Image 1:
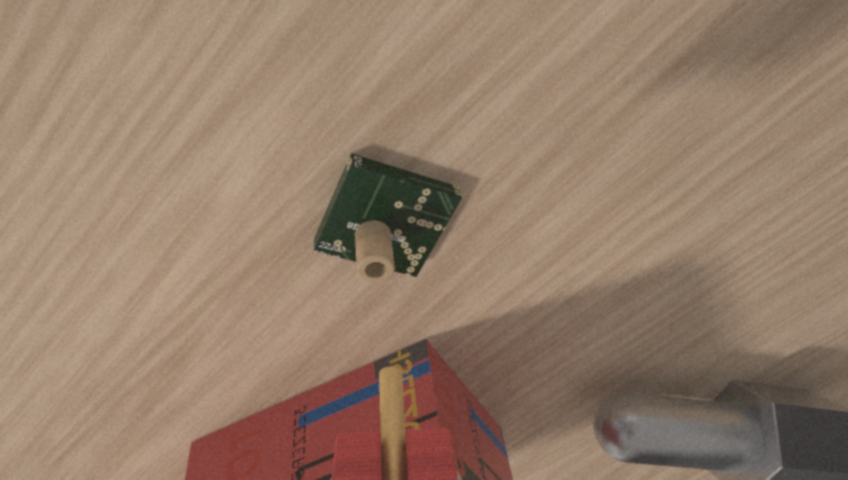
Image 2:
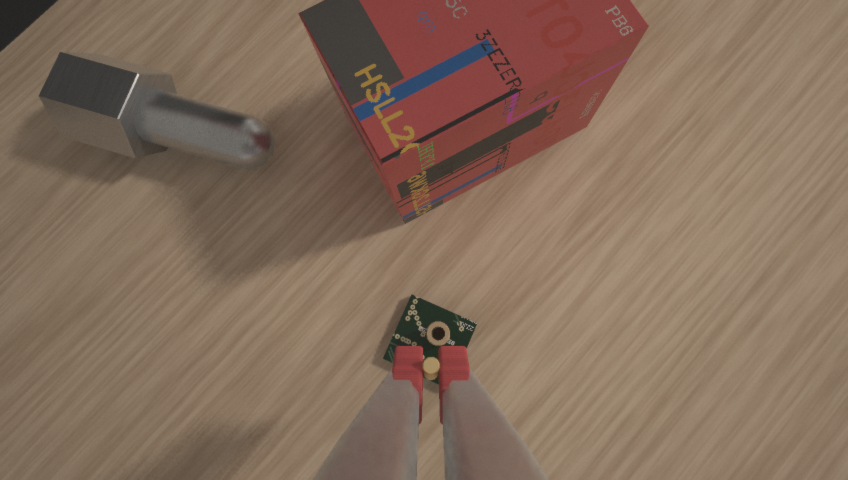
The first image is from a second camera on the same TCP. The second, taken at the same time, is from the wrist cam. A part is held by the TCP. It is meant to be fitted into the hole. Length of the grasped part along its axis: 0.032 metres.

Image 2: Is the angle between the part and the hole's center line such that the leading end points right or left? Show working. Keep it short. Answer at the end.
Leading end at (430, 372)
30 mm back along its center line: (430, 366)
If it were straight, that would be at (425, 379)
The difference has a component of 5.0 px right
At about 4.03 px/mm, that's 5.0 / 4.03 = 1.2 mm
Its back end leans asin(1.2 / 30) = 2° that way, so its leading end points left
=> Left
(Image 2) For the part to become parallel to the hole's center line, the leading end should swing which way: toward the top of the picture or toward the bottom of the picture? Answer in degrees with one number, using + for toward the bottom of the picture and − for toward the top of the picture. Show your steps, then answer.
Leading end at (430, 372)
30 mm back along its center line: (430, 366)
If it were straight, that would be at (425, 379)
The difference has a component of 13.3 px toward the top of the picture
At about 4.16 px/mm, that's 13.3 / 4.16 = 3.2 mm
Its back end leans asin(3.2 / 30) = 6° that way, so its leading end points toward the bottom of the picture
=> -6
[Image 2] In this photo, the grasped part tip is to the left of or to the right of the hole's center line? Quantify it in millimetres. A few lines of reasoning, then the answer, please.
Leading end at (430, 372), hole at (437, 333)
Gap along the axis ≈ 42.3 mm
Pushed straight in, it lands at (435, 366)
Its miss has a component of 2.7 px left
Scale that way ≈ 2.58 px/mm
Offset = 2.7 / 2.58 = 1.0 mm
=> Left, 1.0 mm
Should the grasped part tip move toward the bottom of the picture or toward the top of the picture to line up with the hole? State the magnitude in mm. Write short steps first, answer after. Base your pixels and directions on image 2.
Leading end at (430, 372), hole at (437, 333)
Gap along the axis ≈ 42.3 mm
Pushed straight in, it lands at (435, 366)
Its miss has a component of 33.5 px toward the bottom of the picture
Scale that way ≈ 2.64 px/mm
Offset = 33.5 / 2.64 = 12.7 mm
=> Up, 12.7 mm
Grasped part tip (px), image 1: (390, 372)
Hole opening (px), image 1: (375, 270)
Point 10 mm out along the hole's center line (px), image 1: (378, 298)
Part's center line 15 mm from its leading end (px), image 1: (393, 446)
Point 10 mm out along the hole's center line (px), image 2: (437, 332)
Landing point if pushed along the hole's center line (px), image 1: (377, 230)
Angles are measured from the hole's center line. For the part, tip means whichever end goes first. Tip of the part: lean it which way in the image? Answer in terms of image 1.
Left
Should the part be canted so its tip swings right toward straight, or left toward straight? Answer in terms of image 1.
Left
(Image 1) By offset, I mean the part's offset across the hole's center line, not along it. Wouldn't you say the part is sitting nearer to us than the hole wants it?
Yes
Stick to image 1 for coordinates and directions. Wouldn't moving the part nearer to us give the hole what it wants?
No
